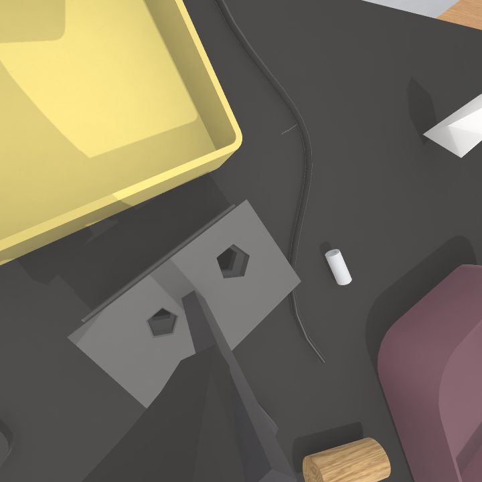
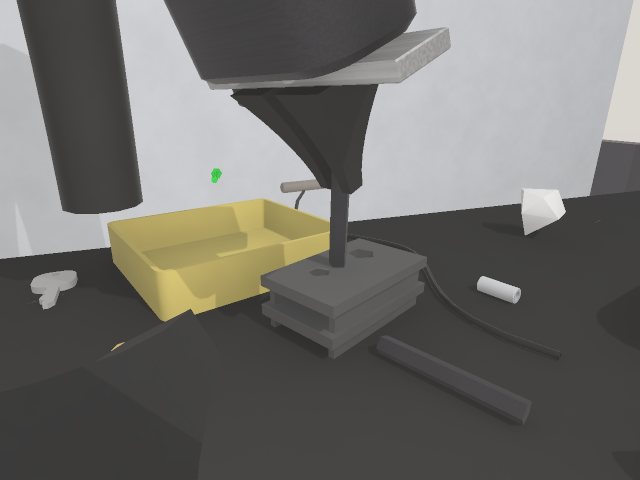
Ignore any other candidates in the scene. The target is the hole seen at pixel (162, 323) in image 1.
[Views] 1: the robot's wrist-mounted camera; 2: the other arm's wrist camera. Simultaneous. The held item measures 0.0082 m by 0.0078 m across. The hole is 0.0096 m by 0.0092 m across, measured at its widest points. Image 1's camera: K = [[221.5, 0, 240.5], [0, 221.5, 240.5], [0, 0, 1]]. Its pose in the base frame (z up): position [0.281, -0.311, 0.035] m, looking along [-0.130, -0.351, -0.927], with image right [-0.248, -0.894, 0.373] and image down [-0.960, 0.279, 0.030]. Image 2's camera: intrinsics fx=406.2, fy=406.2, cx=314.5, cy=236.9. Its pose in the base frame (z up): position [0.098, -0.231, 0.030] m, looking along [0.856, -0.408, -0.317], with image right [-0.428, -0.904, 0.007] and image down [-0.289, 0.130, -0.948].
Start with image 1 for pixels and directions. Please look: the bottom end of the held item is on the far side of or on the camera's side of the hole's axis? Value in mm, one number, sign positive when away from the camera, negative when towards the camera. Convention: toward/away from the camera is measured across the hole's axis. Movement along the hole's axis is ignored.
-3.3
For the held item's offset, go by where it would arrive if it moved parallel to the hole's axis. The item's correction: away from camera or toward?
Away from the camera.
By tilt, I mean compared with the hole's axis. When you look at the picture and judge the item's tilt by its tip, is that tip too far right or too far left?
The tip is too far right.
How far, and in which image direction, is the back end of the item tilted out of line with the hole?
3.1° to the left
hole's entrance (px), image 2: [319, 271]
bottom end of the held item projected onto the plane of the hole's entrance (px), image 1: [192, 301]
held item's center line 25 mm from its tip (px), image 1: [207, 343]
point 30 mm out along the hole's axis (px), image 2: [320, 207]
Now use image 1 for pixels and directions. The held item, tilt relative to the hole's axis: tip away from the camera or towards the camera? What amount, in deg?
6.9° towards
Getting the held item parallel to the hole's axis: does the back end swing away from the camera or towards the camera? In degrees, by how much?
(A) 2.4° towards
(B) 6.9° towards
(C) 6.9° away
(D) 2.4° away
B
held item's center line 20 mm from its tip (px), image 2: [339, 225]
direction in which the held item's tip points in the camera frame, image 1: [-0.35, -0.16, 0.92]
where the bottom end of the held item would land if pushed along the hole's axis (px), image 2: [337, 265]
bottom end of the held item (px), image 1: [192, 301]
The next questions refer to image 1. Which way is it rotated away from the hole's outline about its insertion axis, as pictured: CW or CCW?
CW
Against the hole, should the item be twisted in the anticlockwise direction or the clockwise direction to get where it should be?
anticlockwise
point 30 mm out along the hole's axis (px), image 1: [169, 375]
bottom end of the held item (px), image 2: [337, 263]
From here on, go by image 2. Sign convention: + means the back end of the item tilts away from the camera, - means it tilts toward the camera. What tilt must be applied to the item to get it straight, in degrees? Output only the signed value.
+7.5
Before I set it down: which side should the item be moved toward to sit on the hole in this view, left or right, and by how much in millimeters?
Left, 8.5 millimeters
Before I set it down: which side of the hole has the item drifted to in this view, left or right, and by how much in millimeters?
Right, 8.5 millimeters
